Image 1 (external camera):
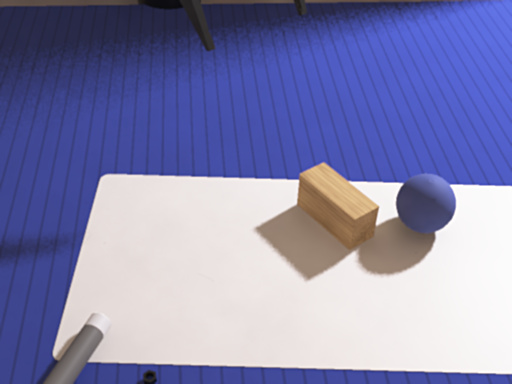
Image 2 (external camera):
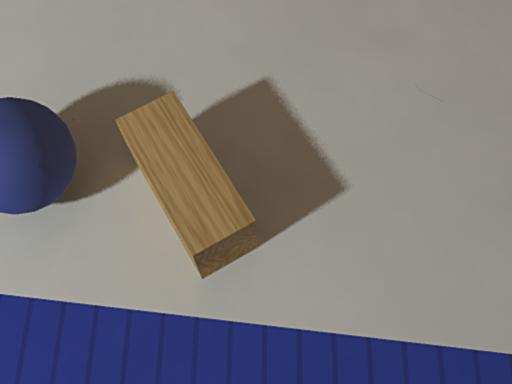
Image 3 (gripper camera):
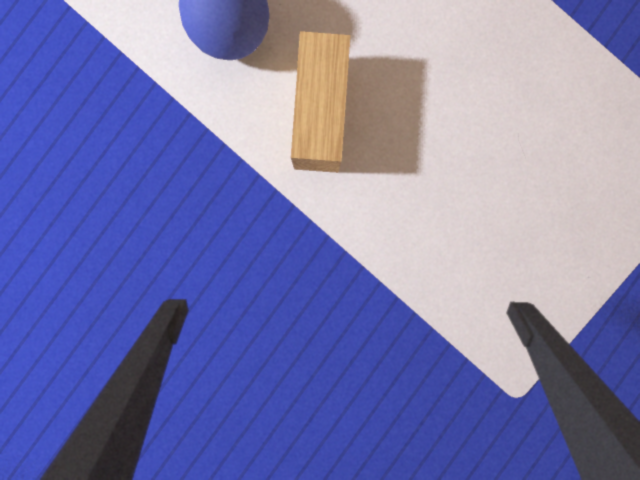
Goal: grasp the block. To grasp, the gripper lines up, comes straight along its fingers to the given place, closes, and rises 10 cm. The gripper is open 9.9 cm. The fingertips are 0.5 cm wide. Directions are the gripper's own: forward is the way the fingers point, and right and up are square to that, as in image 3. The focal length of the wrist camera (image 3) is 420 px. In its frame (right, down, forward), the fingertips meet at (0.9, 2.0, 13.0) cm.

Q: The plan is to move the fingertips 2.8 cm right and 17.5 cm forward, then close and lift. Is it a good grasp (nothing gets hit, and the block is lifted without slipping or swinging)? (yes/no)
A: no
